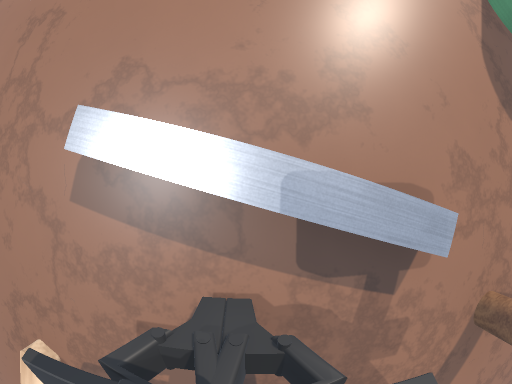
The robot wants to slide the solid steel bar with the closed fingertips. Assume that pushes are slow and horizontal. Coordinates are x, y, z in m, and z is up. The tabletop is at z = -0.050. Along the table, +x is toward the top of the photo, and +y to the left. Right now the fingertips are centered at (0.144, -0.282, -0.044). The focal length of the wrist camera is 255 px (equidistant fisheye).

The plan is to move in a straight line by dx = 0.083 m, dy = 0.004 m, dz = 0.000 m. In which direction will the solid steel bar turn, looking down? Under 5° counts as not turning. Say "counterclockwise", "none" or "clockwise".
clockwise

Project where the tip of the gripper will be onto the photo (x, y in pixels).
(217, 100)

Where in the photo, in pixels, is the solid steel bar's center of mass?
(264, 180)

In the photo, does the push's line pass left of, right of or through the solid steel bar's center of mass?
Left of it
